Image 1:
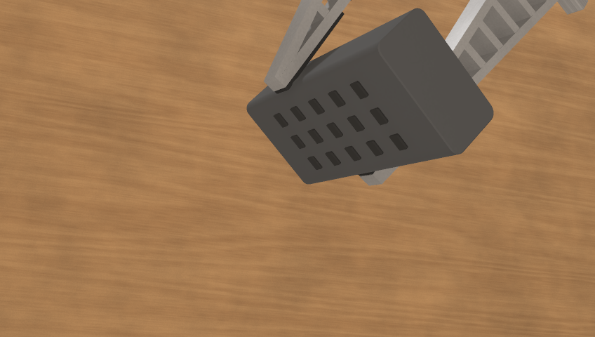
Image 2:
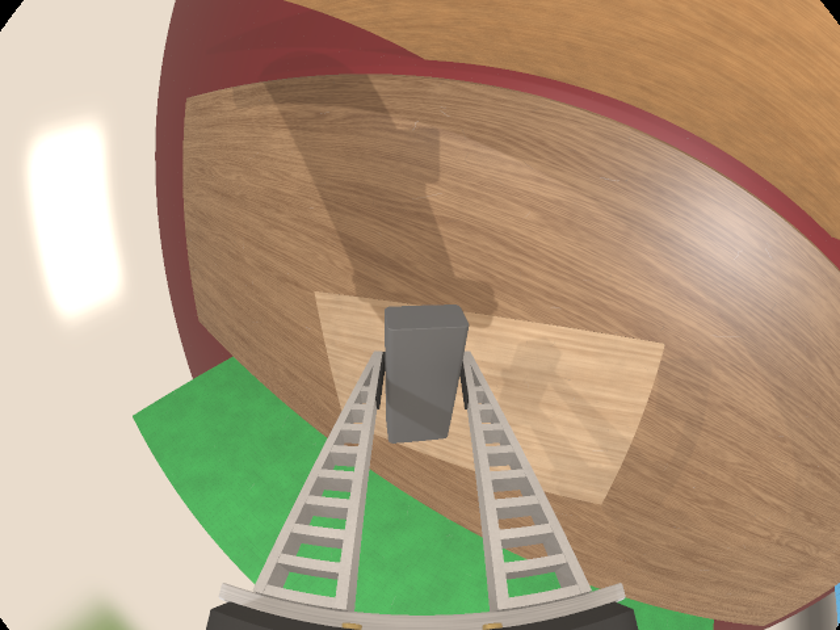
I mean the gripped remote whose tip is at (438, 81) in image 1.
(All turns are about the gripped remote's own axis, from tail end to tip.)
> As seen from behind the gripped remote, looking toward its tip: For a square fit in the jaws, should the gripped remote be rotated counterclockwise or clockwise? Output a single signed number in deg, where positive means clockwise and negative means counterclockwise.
9.5
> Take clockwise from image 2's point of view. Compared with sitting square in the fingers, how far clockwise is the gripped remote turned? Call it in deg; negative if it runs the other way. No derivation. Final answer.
-9.5
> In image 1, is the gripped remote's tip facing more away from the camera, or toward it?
Toward
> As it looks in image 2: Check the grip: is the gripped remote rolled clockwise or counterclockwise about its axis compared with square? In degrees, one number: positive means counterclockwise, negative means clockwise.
9.5
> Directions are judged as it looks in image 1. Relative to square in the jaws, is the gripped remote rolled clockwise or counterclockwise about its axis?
Clockwise
